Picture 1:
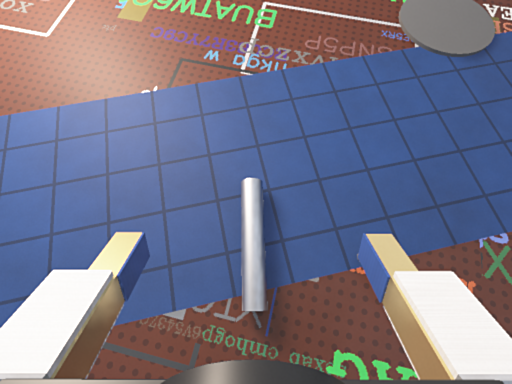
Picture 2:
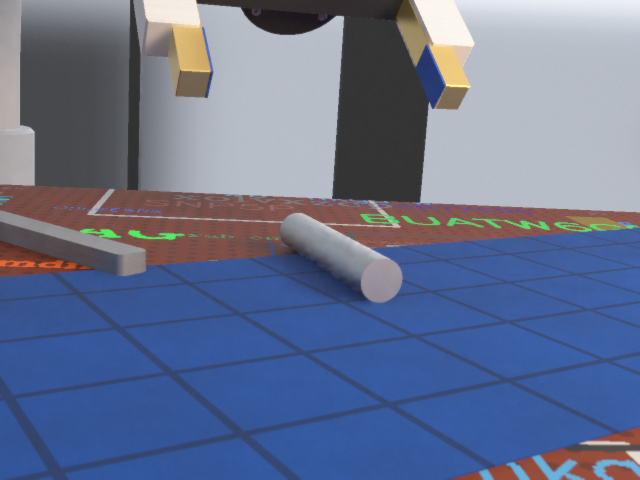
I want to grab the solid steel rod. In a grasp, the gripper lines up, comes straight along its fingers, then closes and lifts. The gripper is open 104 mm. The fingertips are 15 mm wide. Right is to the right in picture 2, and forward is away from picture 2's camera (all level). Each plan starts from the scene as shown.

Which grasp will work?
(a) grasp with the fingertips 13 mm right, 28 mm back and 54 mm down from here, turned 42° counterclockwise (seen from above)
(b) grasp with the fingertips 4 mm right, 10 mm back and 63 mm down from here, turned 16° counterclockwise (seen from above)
(b)

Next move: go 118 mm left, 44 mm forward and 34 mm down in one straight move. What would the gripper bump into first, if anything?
Nothing

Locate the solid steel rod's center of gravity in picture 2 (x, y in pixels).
(334, 252)

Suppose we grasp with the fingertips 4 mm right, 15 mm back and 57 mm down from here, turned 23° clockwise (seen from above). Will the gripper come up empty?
Yes

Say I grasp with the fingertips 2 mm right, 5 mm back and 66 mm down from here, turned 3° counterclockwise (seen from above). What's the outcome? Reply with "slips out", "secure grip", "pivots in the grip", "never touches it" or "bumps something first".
secure grip

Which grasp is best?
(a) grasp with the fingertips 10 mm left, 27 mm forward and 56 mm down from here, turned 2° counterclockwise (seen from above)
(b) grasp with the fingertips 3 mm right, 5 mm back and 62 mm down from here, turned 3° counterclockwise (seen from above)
(b)

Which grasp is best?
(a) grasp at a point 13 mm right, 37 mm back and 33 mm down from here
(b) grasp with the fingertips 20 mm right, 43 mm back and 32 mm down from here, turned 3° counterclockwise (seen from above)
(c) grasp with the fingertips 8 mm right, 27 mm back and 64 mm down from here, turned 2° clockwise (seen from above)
(c)

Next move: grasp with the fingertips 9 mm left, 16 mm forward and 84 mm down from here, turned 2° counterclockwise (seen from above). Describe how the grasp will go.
A finger hits the table on the way in.
